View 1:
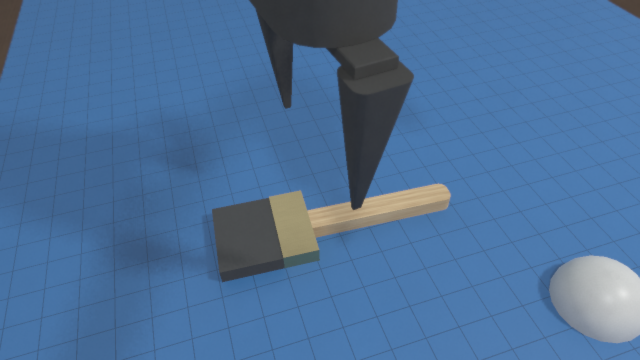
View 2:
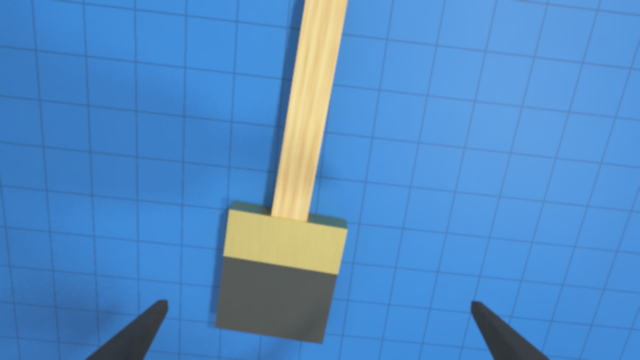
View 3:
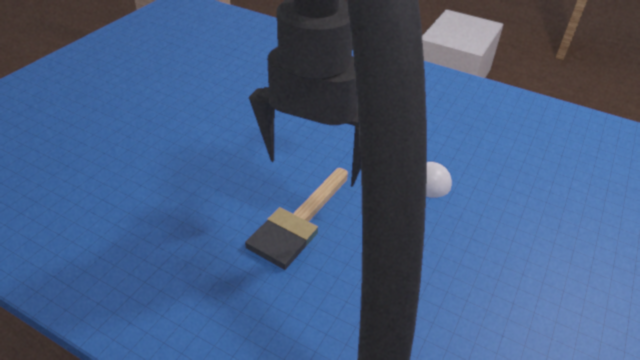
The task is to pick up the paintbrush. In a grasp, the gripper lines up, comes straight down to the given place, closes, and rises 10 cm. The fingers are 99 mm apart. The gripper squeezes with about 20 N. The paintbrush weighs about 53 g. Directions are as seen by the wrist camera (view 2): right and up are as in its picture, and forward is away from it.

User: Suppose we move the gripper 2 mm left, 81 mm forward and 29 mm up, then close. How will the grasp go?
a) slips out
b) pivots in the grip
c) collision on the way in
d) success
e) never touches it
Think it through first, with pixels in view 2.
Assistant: Open fingertips: [218, 202] and [411, 203]
Their height above the table: 6 mm
Way in: clear.
The fingers overlap it by 7 mm from their tips.
Width at the pads: 40 mm
Once gripped, the pads press on it about 15° from head-on.
Weight: about 53 g
Center of mass: [289, 219], 11 mm horizontally from the middle of where it's gripped
The pads can hold that.
Answer: d
